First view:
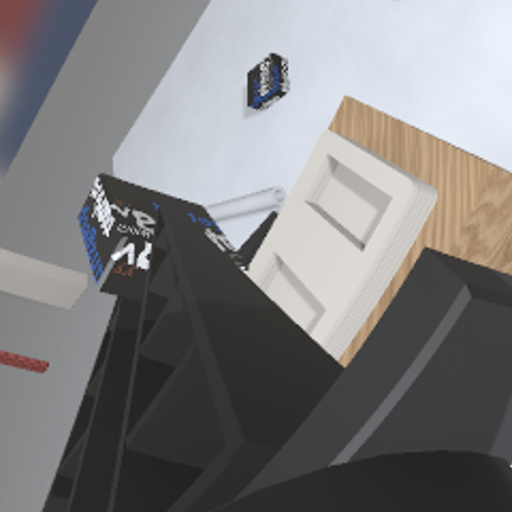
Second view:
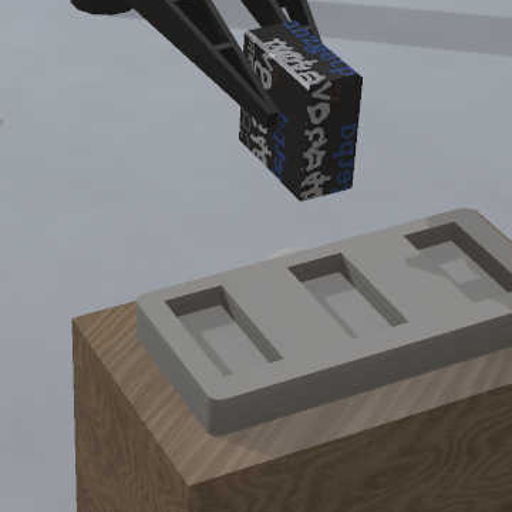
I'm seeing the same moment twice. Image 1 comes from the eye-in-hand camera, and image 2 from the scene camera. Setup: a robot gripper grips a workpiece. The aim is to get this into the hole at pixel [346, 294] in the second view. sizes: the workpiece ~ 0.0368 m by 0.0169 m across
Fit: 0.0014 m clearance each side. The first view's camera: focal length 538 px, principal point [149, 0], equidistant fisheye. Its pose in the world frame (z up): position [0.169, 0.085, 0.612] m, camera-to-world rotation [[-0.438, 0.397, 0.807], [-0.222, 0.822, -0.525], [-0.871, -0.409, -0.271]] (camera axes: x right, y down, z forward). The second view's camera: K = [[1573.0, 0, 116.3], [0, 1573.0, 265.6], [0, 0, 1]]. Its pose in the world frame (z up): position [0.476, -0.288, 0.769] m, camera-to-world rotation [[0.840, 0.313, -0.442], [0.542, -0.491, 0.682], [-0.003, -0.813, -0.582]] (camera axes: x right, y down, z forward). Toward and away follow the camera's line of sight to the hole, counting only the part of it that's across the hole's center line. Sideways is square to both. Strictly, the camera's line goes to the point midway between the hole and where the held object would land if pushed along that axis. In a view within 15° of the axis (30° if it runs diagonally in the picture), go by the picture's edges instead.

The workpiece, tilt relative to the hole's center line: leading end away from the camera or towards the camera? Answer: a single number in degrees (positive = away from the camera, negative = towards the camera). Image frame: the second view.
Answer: 0
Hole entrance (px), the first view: [284, 300]
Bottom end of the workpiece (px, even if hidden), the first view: [213, 258]
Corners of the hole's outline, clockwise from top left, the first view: [274, 250], [326, 309], [295, 354], [249, 291]
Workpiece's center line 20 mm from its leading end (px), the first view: [153, 242]
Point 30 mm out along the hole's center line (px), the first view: [215, 287]
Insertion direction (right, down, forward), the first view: [0.87, 0.41, 0.27]
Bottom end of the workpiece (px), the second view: [293, 165]
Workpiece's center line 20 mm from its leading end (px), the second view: [298, 106]
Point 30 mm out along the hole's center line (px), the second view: [354, 212]
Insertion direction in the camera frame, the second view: [0.00, 0.81, 0.58]
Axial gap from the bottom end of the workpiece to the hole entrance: 44.1 mm
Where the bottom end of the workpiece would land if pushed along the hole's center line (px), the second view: [285, 287]
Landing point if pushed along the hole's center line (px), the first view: [321, 280]
